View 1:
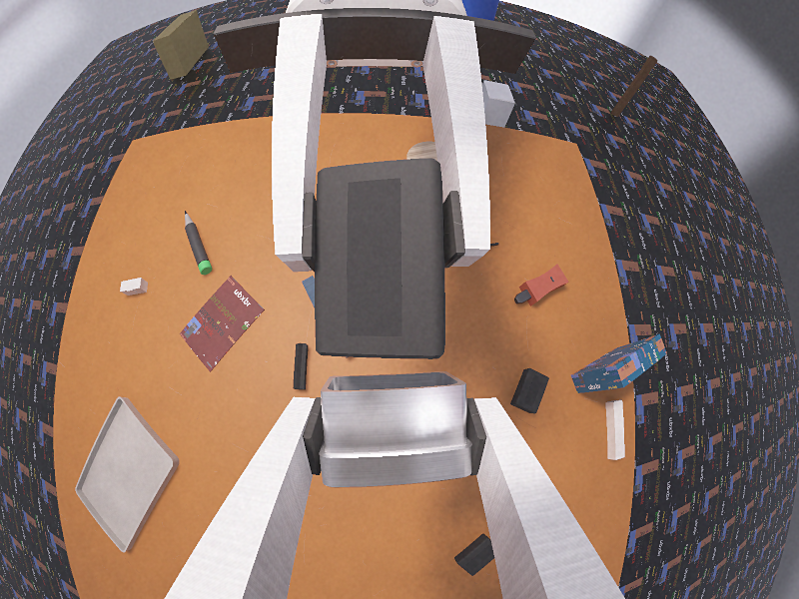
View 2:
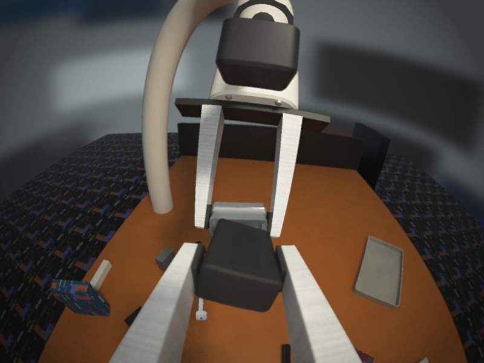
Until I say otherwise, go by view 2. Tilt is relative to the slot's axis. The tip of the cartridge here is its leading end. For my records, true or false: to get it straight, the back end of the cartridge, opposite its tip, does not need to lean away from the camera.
False

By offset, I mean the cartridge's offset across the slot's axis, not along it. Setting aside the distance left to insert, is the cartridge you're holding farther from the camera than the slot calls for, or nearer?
Nearer

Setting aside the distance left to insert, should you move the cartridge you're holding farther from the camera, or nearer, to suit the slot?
Farther

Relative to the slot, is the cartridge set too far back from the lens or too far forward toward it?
Too far forward toward the lens, 3.4 mm.

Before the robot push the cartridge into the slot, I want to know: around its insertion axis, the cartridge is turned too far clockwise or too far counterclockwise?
Too far clockwise

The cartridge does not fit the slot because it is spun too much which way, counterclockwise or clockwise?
clockwise

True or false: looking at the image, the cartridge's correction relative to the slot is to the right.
False

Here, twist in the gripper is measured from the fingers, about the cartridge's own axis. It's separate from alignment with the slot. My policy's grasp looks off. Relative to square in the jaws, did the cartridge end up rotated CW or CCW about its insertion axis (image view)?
CW

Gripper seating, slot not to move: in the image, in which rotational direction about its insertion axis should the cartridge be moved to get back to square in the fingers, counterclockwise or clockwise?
Counterclockwise

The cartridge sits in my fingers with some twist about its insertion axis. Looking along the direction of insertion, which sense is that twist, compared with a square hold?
Clockwise
